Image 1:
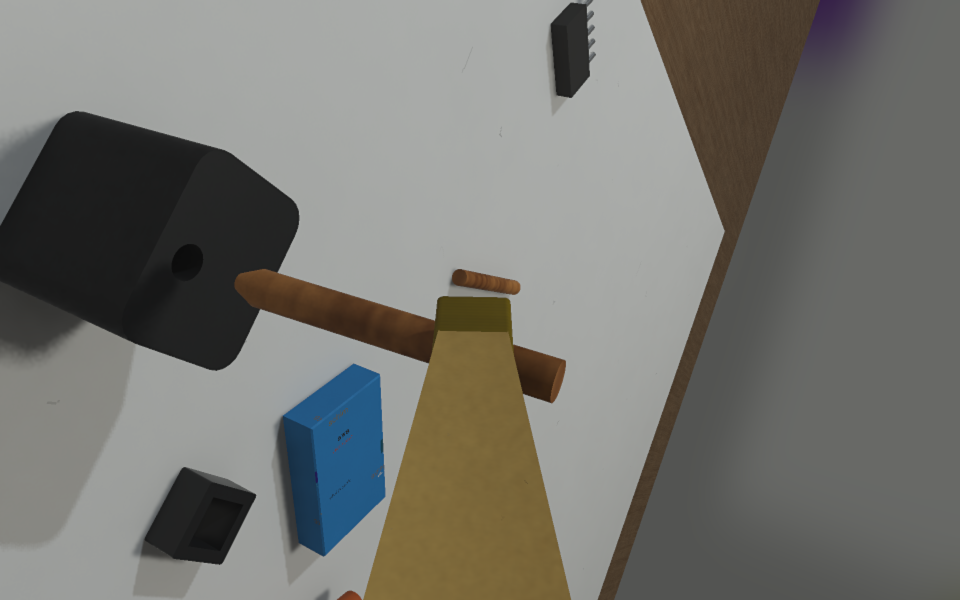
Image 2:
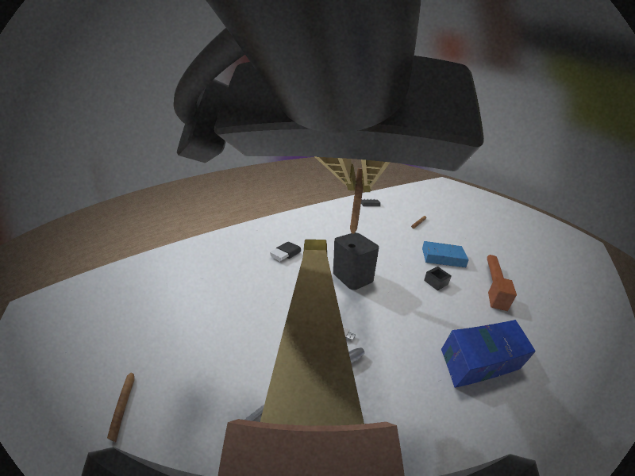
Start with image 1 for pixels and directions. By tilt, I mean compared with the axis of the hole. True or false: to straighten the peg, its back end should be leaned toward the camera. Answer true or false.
true
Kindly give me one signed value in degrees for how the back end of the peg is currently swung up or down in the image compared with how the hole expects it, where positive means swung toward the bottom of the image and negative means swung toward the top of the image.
-2.7°
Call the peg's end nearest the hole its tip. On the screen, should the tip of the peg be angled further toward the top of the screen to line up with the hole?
Yes
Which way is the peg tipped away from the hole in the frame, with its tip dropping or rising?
dropping
